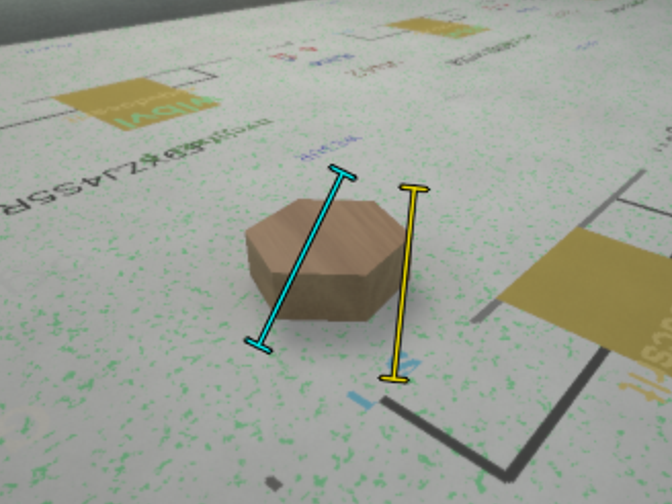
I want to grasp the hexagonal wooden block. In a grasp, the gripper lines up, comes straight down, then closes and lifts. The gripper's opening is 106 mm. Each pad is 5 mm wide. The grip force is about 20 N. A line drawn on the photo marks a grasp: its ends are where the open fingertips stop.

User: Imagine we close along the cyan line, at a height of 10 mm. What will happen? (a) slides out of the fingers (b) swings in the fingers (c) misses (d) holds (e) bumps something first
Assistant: d
